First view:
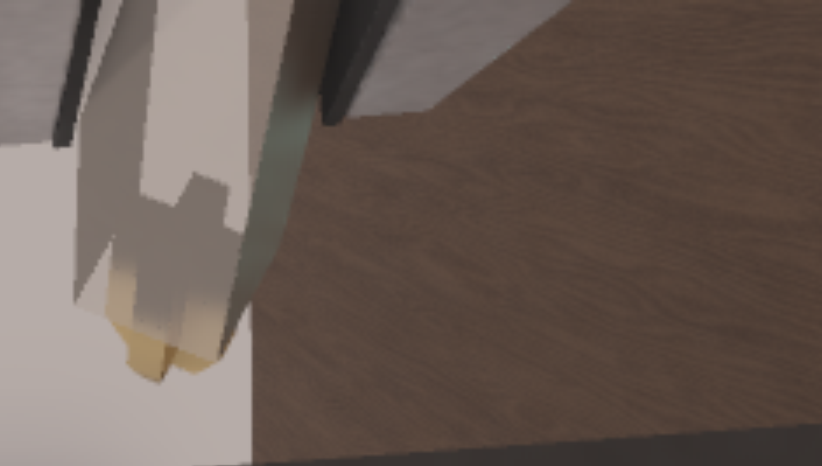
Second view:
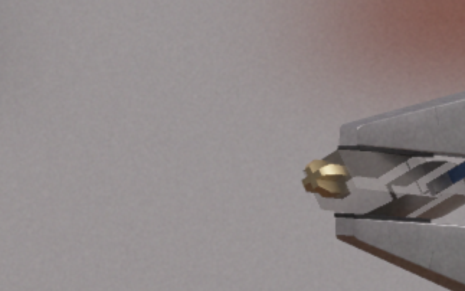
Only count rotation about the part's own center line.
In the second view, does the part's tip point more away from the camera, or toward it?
toward
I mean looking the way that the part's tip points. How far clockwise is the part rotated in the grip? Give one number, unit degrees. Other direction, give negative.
31.4
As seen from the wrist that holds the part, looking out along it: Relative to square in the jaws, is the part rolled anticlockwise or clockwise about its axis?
clockwise
